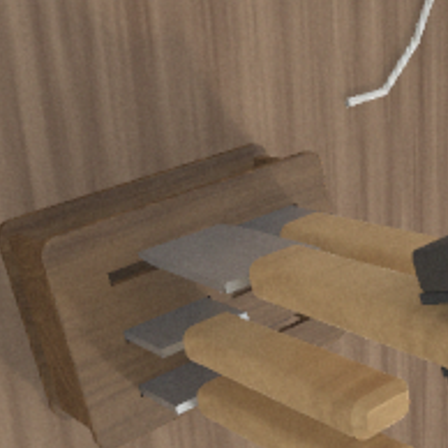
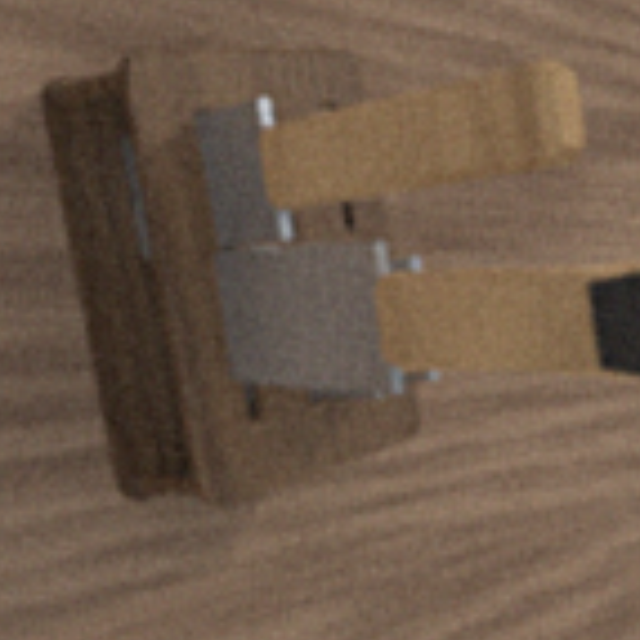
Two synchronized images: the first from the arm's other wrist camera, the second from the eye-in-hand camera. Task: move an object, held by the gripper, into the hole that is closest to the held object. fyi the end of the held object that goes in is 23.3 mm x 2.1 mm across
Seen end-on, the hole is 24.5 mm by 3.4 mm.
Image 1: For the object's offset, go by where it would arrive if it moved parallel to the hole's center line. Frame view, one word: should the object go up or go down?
down
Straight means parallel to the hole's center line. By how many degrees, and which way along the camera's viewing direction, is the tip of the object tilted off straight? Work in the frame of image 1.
3° away from the camera
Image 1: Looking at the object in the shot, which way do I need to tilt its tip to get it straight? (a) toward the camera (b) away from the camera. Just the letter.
a
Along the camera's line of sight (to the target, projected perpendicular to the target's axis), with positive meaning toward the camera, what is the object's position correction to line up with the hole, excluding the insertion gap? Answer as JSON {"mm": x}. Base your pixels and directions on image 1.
{"mm": 4}
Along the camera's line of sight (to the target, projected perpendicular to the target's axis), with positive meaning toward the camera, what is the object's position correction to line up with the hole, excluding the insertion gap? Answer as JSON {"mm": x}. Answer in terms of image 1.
{"mm": 4}
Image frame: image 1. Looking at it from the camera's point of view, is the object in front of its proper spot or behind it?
behind
